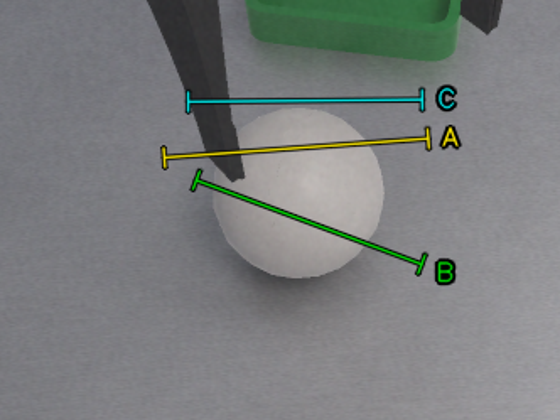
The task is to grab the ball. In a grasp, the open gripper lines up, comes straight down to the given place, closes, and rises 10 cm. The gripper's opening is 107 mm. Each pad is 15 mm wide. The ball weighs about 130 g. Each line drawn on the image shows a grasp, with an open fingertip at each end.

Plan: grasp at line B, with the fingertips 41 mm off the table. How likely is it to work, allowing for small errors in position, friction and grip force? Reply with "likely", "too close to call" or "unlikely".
likely
